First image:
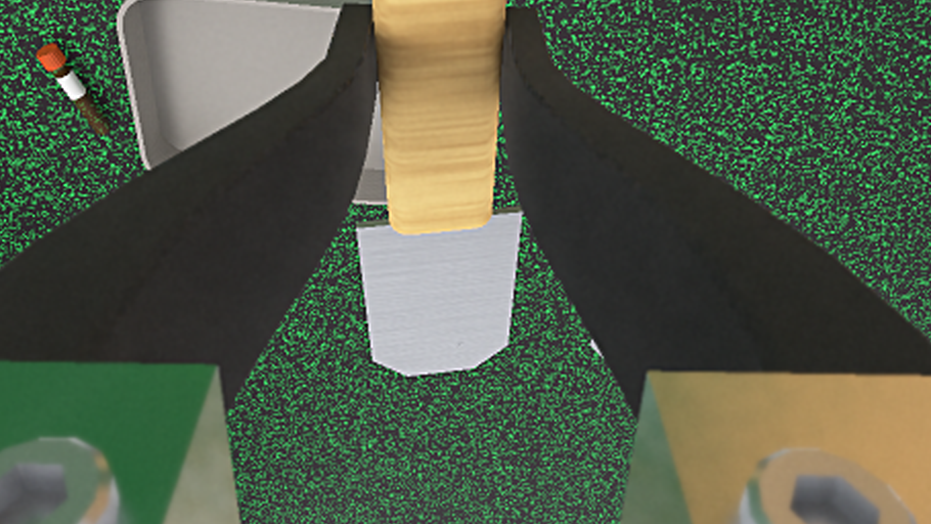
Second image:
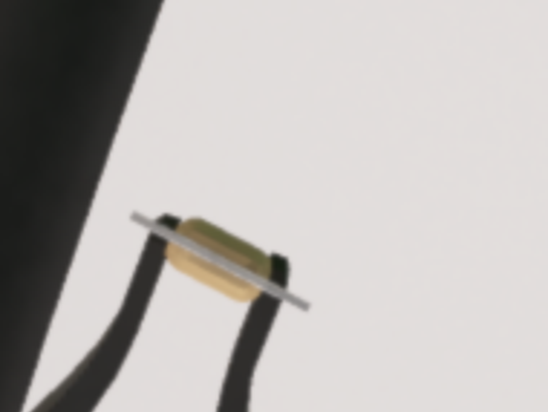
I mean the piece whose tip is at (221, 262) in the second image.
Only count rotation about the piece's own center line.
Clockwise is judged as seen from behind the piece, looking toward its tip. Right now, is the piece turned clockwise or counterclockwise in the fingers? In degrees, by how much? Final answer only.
Counterclockwise, 8°
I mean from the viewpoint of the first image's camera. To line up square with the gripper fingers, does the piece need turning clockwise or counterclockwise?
Clockwise
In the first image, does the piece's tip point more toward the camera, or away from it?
Away
